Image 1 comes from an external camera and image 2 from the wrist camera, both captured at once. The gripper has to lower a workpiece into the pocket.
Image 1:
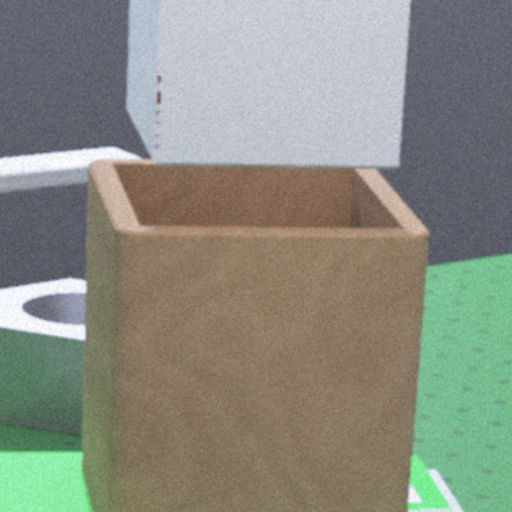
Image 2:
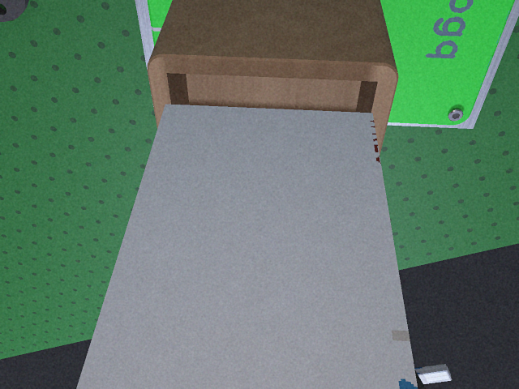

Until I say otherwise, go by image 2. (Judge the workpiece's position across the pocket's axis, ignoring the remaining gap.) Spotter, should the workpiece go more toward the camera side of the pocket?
No

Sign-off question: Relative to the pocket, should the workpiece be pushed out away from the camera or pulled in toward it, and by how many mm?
Out away from the camera, 1.4 mm
